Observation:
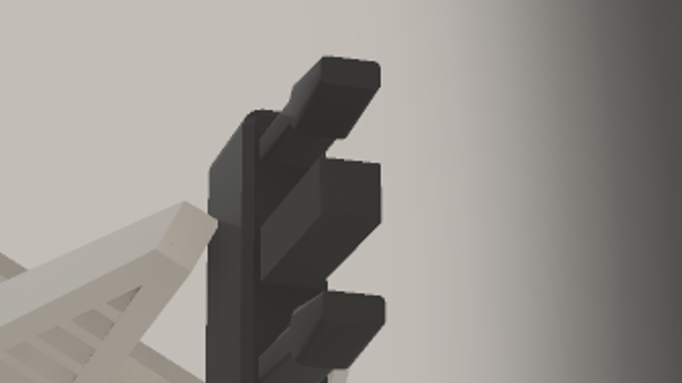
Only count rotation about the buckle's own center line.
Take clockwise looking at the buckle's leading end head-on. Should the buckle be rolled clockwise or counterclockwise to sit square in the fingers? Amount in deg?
28° clockwise
